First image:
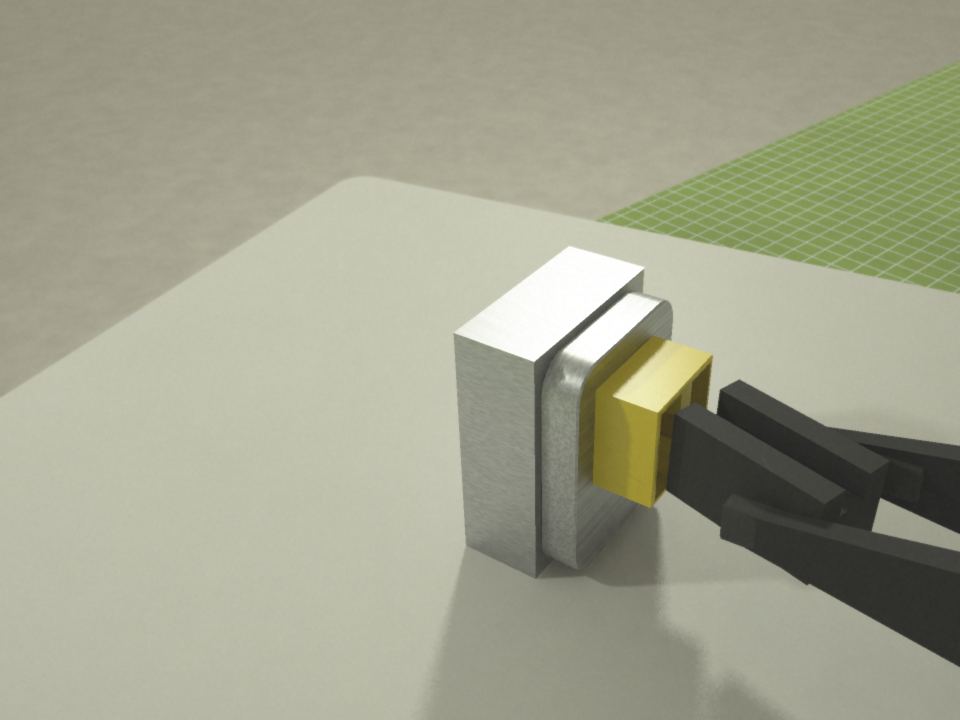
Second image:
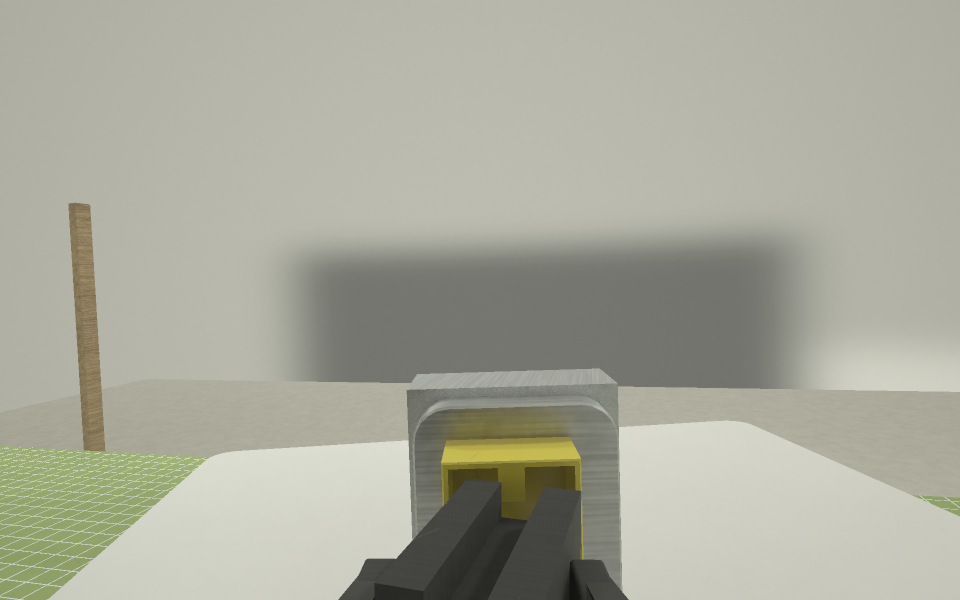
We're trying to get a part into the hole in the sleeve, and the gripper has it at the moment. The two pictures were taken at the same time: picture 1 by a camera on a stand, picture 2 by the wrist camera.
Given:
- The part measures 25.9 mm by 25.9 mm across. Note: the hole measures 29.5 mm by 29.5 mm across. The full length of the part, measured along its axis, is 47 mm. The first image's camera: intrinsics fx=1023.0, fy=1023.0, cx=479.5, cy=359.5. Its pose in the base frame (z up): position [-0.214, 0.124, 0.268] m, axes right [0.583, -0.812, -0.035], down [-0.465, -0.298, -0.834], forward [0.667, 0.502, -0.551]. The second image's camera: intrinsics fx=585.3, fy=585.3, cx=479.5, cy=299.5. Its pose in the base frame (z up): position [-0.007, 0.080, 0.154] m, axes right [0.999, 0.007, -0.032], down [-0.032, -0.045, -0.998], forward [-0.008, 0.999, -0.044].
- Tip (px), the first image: (702, 434)
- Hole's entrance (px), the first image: (682, 431)
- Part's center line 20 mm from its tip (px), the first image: (760, 470)
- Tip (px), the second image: (522, 541)
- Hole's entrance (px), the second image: (513, 530)
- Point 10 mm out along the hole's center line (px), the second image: (515, 550)
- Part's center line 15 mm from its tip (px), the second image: (506, 574)
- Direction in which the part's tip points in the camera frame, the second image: [0.29, -0.05, 0.96]
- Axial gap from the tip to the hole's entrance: 5 mm
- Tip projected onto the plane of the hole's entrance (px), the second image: (521, 531)
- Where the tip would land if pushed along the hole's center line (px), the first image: (685, 428)

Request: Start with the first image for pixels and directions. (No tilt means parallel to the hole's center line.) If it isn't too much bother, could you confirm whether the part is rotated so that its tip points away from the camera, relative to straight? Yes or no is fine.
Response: Yes

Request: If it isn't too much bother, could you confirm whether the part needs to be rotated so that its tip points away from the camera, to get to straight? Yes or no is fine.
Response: No

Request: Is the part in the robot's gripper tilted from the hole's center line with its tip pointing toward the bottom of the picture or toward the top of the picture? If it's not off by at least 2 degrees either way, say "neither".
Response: Up

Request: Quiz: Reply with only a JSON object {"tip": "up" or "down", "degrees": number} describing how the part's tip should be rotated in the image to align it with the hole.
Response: {"tip": "down", "degrees": 10}

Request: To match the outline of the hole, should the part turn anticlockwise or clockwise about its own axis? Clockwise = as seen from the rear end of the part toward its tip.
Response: Anticlockwise

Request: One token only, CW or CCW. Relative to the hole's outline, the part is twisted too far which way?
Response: CW

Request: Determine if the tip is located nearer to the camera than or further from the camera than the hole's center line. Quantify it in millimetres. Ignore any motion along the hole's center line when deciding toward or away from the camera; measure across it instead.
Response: Further, 2 mm

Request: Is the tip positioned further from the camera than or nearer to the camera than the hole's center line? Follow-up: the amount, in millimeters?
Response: Further, 2 mm

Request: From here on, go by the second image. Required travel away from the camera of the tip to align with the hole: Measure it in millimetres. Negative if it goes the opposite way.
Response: -1
